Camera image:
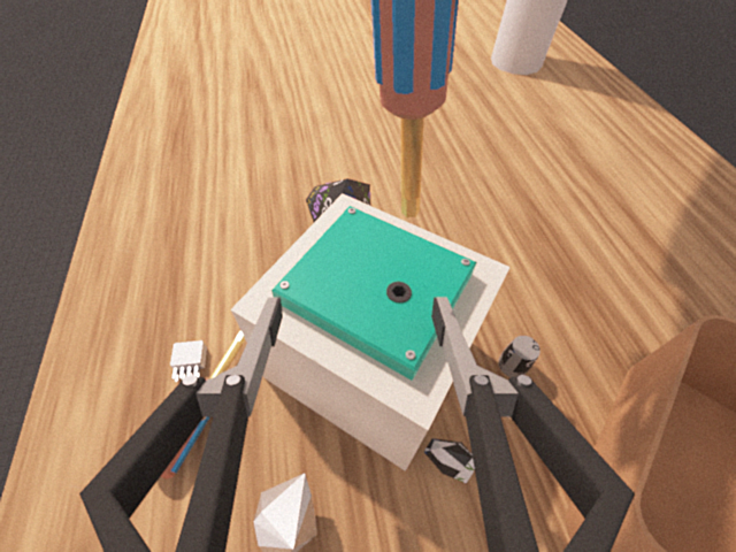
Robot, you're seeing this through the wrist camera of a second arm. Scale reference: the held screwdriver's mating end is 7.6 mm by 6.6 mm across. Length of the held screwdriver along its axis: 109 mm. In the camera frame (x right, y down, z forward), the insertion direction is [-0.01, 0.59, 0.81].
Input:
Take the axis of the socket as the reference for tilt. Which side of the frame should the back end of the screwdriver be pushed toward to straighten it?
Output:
Right
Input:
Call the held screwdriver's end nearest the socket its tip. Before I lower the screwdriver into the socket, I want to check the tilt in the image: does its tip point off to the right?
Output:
Yes
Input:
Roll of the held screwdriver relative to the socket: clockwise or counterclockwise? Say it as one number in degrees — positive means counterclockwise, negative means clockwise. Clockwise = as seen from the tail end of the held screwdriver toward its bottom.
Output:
3
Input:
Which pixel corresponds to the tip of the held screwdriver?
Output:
[410, 212]
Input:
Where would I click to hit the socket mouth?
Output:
[399, 291]
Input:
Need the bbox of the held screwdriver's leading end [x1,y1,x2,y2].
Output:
[402, 207, 417, 217]
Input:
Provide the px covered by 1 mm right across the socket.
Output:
1.9
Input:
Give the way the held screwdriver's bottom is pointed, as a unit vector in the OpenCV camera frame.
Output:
[0.09, 0.61, 0.79]
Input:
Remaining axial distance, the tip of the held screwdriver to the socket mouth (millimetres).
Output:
57.4 mm
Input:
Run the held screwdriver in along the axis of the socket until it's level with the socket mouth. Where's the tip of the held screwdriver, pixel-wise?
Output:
[397, 291]
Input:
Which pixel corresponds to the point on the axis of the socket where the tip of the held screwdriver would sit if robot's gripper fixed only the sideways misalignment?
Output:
[412, 212]
